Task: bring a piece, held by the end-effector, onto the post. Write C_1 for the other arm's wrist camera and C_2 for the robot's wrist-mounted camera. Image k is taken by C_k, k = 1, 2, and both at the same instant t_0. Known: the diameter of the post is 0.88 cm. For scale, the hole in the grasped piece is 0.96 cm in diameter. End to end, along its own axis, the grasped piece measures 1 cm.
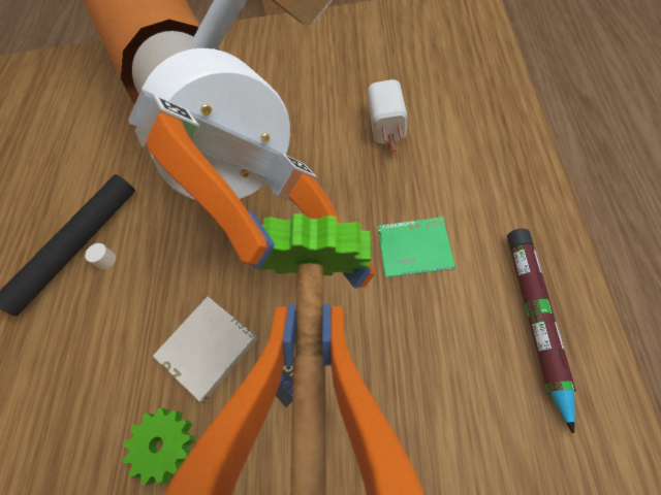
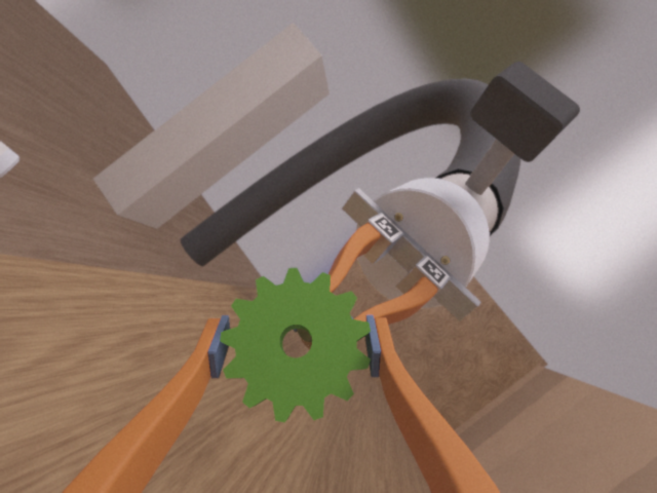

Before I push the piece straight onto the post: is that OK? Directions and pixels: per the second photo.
No. Move the piece 3.8 mm right and 5.1 mm up in the image. Then guide it straight on.
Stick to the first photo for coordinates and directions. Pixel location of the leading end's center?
(308, 262)
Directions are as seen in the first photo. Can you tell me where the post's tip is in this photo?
(310, 267)
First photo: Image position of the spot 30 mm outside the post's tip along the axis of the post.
(310, 186)
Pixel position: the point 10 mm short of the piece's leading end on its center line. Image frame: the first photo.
(308, 235)
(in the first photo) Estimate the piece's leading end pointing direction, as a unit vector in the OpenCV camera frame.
[-0.01, 0.96, -0.28]
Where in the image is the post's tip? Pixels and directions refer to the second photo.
(310, 328)
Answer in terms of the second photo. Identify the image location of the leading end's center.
(297, 343)
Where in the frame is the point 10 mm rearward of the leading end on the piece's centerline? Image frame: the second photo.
(295, 340)
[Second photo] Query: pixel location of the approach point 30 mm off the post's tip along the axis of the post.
(306, 317)
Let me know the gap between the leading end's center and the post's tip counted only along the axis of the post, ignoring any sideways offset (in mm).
3.3
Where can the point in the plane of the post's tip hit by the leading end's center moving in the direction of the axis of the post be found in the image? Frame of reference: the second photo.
(298, 344)
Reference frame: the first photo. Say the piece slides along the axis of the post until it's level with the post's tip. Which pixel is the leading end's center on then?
(308, 271)
